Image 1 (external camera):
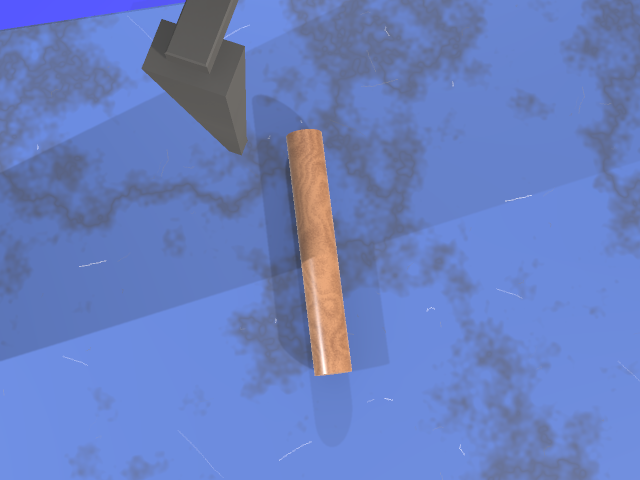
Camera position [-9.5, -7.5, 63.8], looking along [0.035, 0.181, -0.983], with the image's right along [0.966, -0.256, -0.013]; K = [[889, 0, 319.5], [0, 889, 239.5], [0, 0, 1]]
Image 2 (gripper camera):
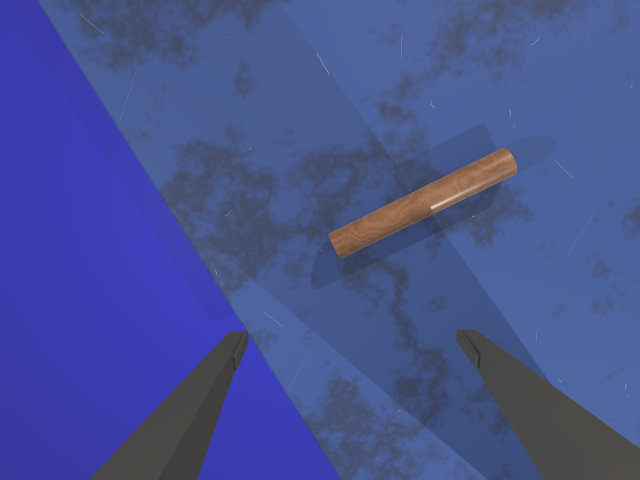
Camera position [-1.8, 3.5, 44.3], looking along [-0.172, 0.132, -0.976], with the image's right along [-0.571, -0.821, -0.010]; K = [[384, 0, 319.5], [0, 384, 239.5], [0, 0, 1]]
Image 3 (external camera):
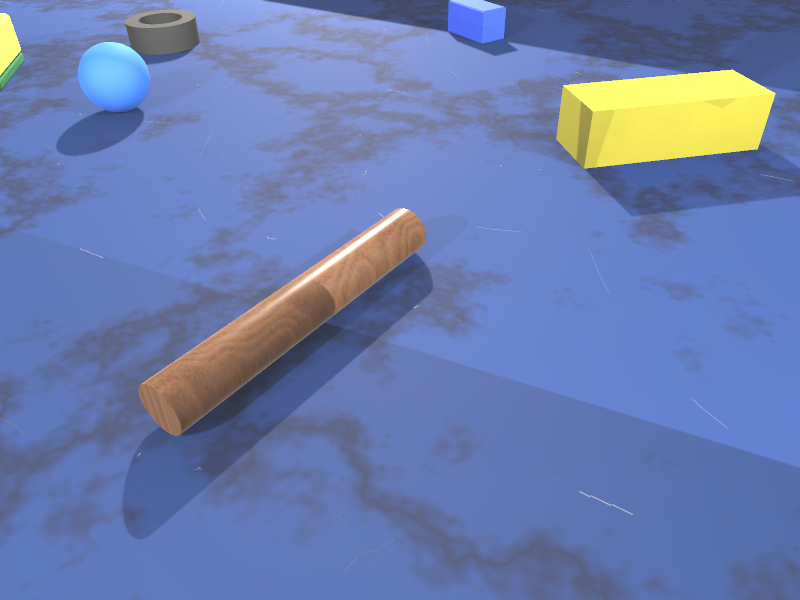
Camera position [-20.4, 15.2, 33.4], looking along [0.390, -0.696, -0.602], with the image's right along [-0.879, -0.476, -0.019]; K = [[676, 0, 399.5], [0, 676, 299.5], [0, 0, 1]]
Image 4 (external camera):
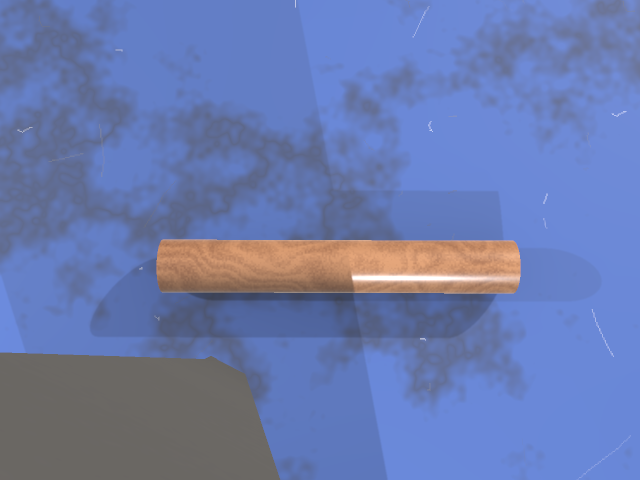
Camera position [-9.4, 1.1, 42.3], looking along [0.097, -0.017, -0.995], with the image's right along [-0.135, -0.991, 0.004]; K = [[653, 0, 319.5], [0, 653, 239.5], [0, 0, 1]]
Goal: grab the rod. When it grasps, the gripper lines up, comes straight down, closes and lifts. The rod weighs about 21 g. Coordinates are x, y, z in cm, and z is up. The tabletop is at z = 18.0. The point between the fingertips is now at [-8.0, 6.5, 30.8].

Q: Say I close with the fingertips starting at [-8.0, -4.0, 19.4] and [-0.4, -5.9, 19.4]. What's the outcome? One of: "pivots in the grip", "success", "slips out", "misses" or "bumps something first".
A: bumps something first
